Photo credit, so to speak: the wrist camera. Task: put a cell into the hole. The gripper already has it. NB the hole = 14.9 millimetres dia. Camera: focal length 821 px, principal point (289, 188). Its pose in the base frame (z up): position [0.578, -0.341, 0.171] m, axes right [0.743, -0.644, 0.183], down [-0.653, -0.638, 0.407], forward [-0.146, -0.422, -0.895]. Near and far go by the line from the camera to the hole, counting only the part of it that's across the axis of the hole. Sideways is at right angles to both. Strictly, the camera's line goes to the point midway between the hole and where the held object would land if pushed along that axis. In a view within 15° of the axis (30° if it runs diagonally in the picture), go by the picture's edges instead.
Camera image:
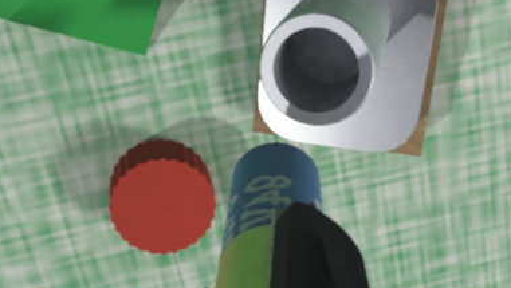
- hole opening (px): (315, 70)
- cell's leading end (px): (276, 182)
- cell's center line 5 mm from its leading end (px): (275, 195)
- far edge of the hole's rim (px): (296, 107)
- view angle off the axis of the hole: 16°
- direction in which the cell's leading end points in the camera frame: [0.00, -0.42, 0.91]
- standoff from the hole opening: 13.6 mm
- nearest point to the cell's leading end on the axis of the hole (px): (303, 92)
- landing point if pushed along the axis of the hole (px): (290, 153)

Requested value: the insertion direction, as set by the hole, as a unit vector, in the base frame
[0.24, -0.25, -0.94]

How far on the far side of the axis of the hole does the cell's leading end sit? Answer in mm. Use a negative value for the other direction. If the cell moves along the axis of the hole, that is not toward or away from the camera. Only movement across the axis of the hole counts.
+15.7

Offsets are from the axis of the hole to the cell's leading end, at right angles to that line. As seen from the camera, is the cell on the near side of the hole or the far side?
far

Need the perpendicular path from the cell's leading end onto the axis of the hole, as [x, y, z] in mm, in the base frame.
[13.2, 8.8, 1.0]

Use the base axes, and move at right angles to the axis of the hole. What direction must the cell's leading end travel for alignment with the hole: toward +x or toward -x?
+x

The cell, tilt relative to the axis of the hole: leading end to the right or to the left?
left

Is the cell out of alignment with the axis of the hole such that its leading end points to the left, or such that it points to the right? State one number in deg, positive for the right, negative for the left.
-10

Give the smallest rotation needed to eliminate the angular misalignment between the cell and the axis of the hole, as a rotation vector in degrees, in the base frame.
[-8, -6, 0]
